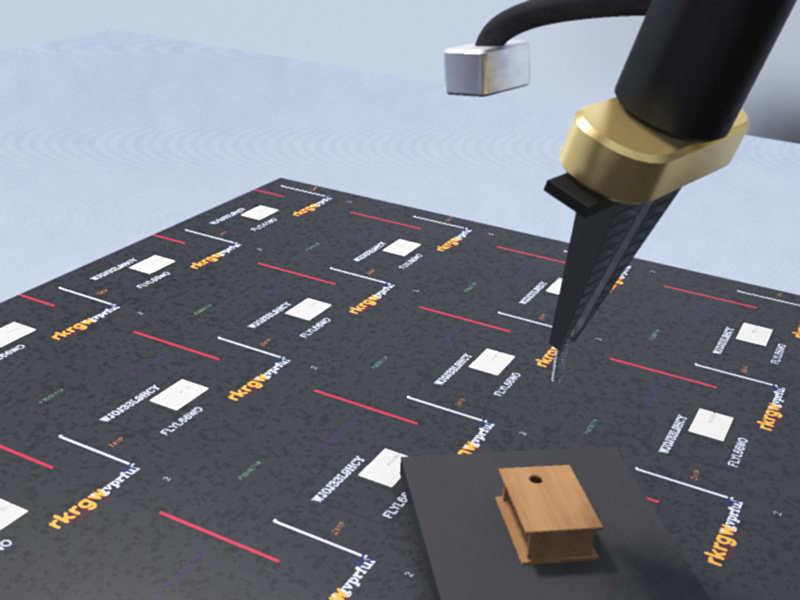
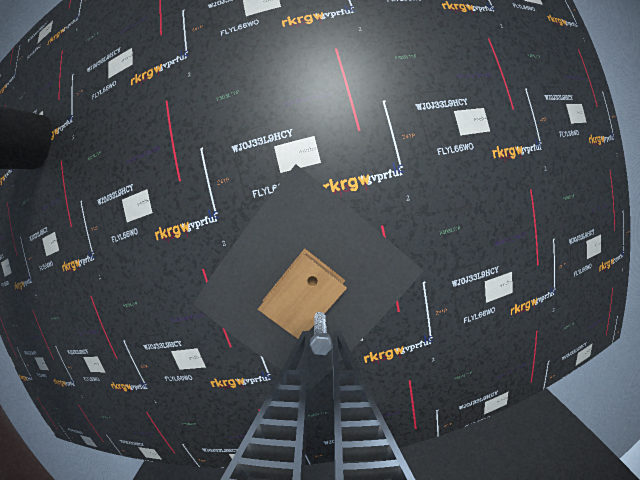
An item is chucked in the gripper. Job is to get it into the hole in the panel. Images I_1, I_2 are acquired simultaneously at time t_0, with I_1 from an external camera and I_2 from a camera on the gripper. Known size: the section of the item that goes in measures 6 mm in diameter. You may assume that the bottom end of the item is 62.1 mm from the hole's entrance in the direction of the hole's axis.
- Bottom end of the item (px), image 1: (556, 380)
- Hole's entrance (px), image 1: (536, 478)
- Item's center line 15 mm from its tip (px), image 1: (560, 356)
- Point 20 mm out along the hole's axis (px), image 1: (540, 449)
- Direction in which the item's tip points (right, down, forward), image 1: [-0.07, 0.91, 0.40]
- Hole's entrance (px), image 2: (312, 281)
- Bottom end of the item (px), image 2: (319, 316)
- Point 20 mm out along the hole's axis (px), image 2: (311, 289)
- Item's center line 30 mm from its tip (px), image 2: (321, 343)
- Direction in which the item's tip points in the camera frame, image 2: [-0.04, -0.14, 0.99]
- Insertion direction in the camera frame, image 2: [-0.01, -0.14, 0.99]
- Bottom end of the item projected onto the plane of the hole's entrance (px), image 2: (320, 282)
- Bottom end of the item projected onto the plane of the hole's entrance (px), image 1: (544, 475)

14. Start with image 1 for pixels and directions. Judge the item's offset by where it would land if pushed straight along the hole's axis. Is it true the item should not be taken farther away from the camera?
Yes

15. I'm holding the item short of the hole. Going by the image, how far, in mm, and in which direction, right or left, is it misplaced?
4.1 mm, right

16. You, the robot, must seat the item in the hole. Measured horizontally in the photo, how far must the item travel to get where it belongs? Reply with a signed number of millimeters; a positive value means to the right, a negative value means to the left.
-4.1 mm
